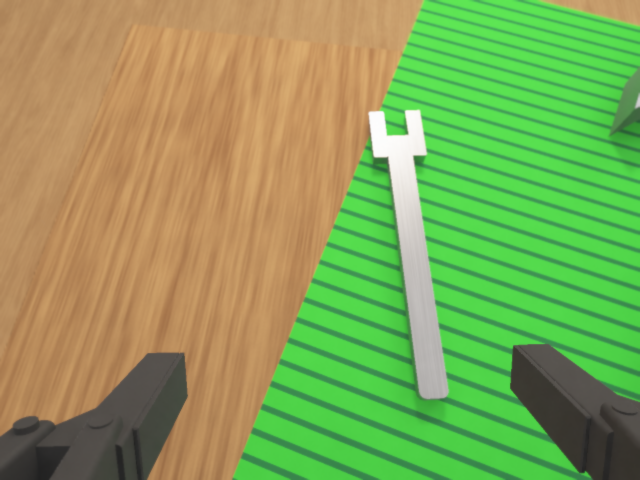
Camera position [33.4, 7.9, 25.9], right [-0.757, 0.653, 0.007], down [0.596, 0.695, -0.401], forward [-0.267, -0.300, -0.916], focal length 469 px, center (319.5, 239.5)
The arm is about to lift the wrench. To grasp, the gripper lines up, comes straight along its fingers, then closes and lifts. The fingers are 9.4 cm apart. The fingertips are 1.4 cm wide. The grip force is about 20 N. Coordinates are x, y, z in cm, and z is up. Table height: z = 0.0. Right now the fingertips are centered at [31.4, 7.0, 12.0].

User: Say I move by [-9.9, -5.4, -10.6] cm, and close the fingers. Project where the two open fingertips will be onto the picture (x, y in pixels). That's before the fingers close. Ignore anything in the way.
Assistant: [320, 212] and [480, 210]

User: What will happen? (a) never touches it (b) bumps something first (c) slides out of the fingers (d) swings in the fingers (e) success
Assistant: a

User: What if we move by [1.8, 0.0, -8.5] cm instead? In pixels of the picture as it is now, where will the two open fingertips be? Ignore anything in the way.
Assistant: [202, 427] and [412, 422]

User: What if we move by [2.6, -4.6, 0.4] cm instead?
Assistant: [21, 311] and [339, 305]
